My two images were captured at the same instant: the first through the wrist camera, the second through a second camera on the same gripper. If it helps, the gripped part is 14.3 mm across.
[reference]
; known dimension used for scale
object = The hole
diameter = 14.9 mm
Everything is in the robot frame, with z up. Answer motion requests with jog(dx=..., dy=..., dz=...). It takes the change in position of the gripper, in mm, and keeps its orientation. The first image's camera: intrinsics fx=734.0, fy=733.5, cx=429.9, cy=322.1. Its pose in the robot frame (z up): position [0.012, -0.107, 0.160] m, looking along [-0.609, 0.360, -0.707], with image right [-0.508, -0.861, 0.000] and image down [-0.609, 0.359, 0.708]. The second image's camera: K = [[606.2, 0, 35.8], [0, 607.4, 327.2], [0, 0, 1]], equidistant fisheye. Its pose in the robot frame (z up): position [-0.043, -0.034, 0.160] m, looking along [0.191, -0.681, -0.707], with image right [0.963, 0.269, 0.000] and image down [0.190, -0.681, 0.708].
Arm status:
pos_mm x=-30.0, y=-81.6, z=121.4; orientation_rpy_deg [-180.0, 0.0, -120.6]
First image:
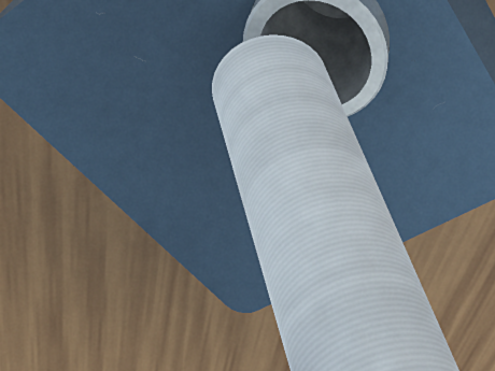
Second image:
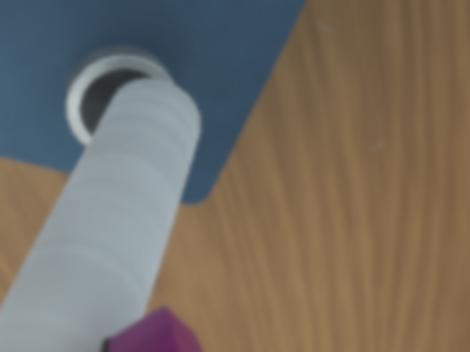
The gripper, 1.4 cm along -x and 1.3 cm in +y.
jog(dx=-14.0, dy=13.0, dz=0.0)
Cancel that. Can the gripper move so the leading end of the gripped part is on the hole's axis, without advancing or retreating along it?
jog(dx=-2.7, dy=-3.5, dz=0.0)
